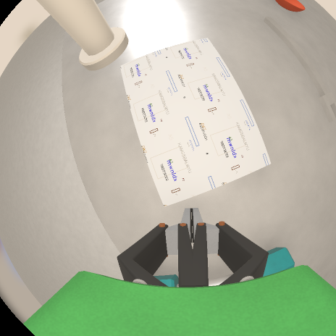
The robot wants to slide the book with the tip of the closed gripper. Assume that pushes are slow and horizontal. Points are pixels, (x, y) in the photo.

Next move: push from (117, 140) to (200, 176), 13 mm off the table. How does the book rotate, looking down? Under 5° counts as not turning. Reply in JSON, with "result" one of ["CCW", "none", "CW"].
{"result": "CCW"}
